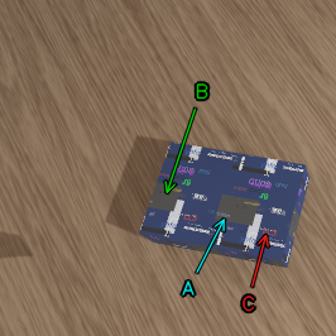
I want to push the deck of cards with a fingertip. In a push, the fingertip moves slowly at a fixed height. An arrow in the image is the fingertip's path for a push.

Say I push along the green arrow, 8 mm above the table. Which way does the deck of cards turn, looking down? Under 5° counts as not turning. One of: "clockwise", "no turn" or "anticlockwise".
anticlockwise
